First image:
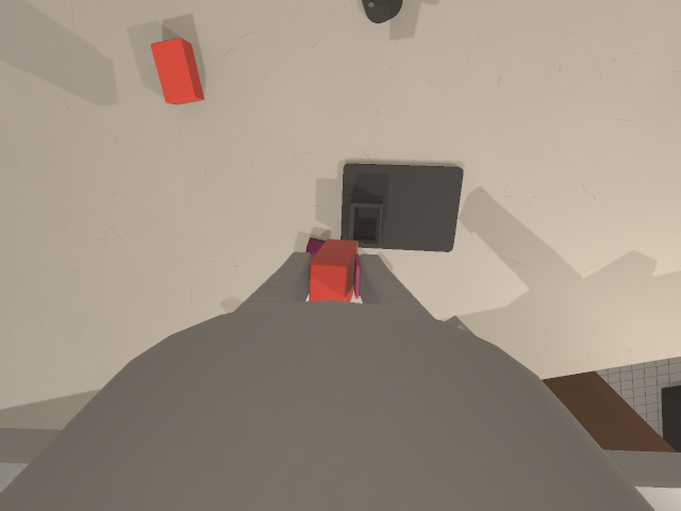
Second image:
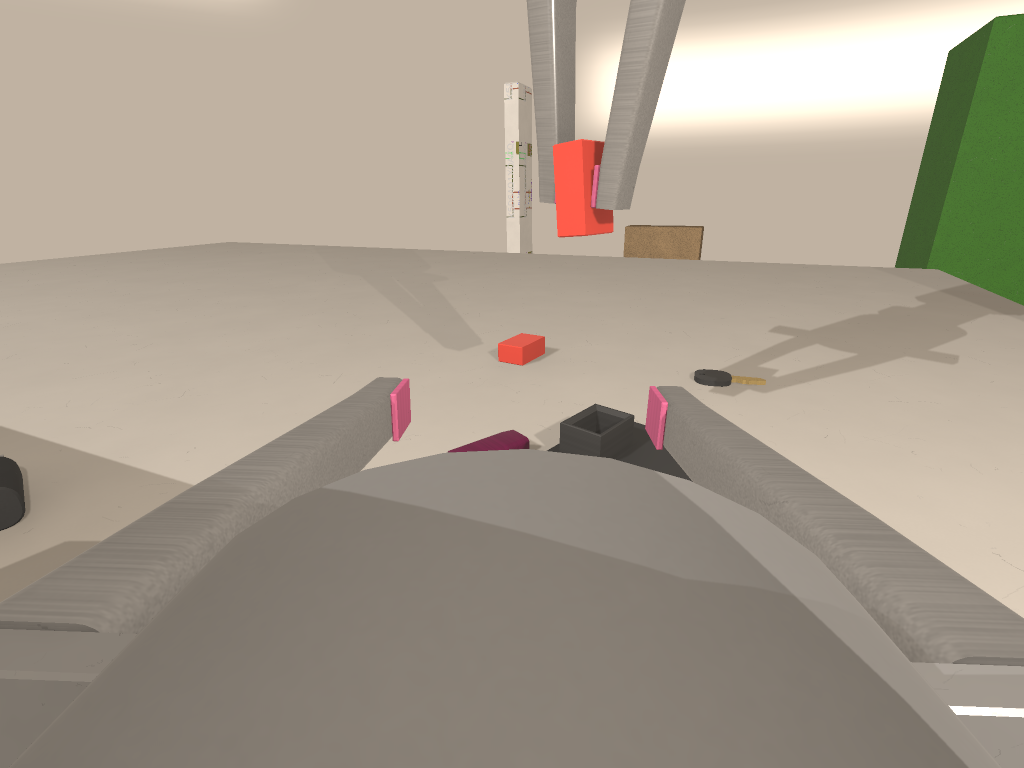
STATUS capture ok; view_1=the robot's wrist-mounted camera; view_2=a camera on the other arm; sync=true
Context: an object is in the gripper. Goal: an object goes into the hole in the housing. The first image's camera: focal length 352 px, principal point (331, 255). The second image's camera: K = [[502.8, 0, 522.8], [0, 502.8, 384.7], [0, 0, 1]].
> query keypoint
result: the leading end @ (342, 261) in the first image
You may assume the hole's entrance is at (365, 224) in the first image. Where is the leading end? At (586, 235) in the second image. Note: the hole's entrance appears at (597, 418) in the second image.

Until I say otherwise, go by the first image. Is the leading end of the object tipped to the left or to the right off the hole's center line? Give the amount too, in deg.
5° right
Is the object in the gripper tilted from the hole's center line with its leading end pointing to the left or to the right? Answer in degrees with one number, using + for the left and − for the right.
-5
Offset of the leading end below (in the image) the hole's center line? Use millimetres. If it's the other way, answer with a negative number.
-1
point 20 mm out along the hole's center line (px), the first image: (365, 231)
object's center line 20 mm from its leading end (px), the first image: (334, 276)
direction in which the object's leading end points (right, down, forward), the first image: [0.18, -0.30, 0.94]
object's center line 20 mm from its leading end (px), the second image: (584, 185)
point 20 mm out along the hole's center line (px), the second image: (599, 378)
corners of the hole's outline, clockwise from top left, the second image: (569, 421), (597, 406), (625, 415), (598, 431)
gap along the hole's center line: 83 mm
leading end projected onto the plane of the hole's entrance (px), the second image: (579, 412)
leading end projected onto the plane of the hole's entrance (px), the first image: (350, 223)
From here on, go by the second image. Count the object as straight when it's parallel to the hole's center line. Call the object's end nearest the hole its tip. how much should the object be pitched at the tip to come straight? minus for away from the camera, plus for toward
-3°
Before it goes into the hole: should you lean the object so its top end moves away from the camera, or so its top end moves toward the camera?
toward
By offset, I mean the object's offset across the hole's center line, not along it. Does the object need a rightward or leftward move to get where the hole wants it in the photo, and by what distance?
Rightward, 9 mm
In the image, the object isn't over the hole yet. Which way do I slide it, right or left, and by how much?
Right, 9 mm
